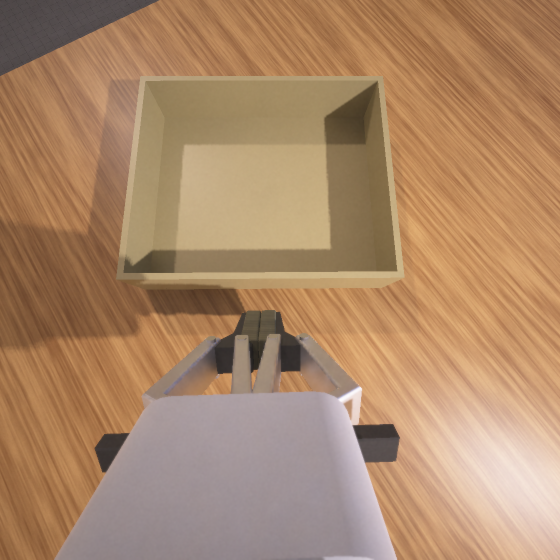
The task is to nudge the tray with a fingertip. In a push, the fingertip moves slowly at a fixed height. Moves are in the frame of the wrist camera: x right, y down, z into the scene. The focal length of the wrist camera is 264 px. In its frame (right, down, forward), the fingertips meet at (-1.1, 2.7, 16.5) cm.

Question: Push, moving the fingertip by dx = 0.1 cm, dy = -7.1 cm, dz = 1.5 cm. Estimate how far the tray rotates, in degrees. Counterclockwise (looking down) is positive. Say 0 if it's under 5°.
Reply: 0
